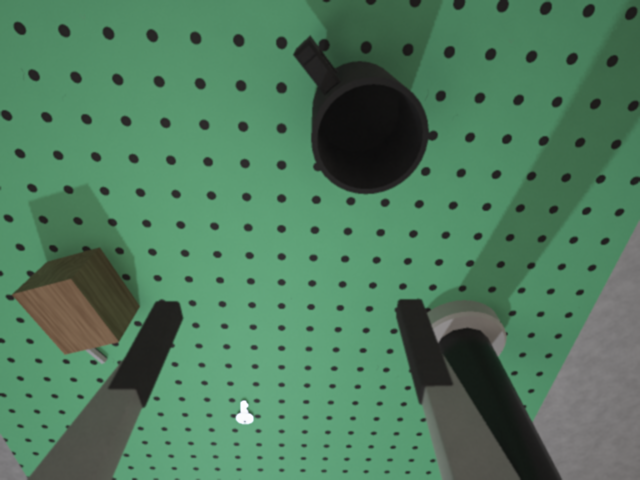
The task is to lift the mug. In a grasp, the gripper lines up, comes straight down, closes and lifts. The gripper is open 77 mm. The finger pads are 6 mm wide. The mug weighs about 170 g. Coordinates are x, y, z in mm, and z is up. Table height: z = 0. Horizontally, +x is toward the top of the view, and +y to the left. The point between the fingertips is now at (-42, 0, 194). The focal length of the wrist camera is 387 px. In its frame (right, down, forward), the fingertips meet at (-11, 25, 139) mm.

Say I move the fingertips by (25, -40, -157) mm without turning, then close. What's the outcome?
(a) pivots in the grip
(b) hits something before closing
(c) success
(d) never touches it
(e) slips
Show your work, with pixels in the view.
Open fingertips: (303, 127) and (417, 126)
Their height above the table: 37 mm
Way in: clear.
The fingers overlap it by 42 mm from their tips.
Width at the pads: 66 mm
Once gripped, the pads press on it head-on.
Weight: about 170 g
Center of mass: (356, 114), 10 mm horizontally from the middle of where it's gripped
The pads can hold that.
Answer: c

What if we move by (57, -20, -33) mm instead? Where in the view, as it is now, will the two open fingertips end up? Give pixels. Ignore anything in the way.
(237, 126) and (451, 125)

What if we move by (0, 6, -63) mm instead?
(208, 226) and (362, 225)

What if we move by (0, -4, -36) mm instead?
(215, 256) and (390, 254)

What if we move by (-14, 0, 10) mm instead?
(181, 357) and (397, 355)

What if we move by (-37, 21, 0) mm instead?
(145, 379) and (335, 377)

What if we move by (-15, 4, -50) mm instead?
(209, 264) and (366, 263)

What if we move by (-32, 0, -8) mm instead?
(201, 355) and (385, 353)
